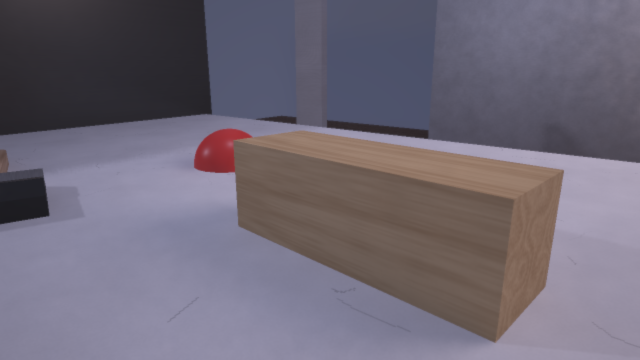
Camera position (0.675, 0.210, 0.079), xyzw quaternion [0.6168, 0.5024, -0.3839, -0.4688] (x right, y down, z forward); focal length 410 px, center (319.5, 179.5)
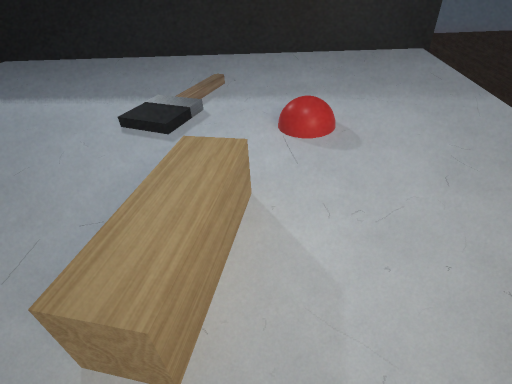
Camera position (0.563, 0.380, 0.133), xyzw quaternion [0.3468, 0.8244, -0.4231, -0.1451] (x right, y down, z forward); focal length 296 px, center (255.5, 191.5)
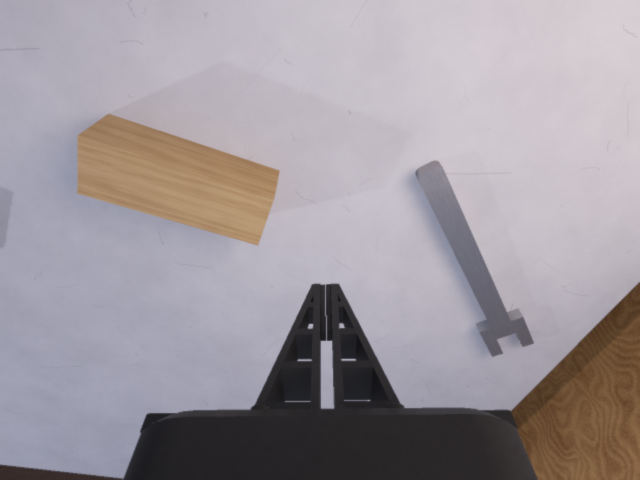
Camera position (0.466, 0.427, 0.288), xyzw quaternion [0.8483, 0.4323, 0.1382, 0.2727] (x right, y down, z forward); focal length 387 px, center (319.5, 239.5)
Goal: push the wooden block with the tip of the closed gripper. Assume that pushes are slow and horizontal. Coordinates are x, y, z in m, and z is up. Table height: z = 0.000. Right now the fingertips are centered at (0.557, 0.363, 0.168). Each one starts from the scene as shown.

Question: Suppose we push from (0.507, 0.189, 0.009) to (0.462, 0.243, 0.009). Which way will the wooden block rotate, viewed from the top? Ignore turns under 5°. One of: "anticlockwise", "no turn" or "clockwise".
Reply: clockwise

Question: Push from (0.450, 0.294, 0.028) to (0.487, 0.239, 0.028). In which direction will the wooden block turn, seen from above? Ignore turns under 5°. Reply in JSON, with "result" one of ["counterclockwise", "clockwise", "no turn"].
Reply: {"result": "counterclockwise"}
